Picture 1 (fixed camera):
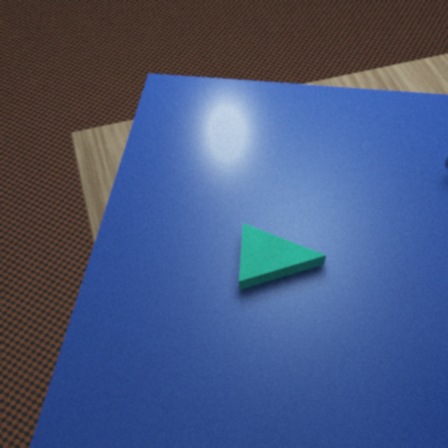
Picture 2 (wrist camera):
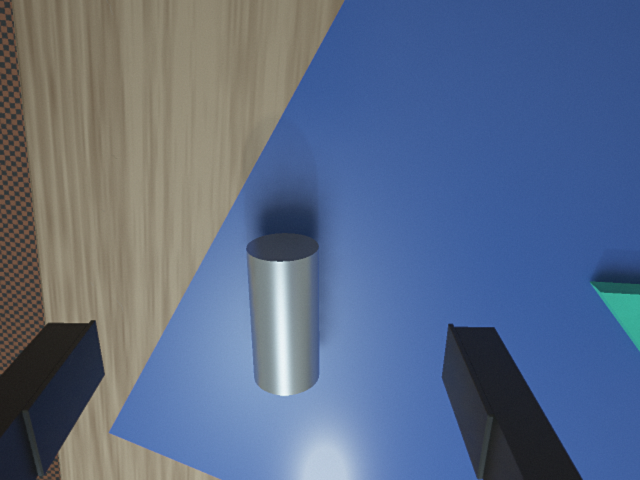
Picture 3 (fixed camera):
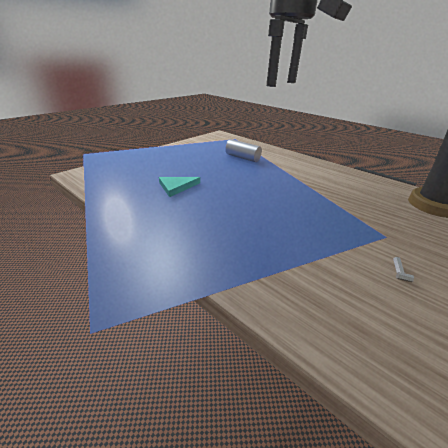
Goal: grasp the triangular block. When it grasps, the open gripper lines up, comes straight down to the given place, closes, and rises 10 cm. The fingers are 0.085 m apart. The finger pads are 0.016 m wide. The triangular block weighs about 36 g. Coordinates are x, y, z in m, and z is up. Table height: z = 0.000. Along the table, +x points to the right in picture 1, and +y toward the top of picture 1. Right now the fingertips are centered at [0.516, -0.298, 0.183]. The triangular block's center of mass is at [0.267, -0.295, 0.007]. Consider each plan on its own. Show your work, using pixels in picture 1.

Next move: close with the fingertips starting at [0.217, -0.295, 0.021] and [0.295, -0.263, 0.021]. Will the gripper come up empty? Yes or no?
Open fingertips: [215, 249] and [297, 222]
Their height above the table: 0.021 m
Way in: clear.
Between the pads: nothing. They close 0.006 m short of it.
Answer: Yes

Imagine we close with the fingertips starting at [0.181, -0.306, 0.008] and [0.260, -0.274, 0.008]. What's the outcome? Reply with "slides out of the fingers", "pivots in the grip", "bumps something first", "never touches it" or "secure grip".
Open fingertips: [178, 267] and [261, 239]
Their height above the table: 0.008 m
Way in: a finger hits the triangular block at [258, 229].
Answer: bumps something first
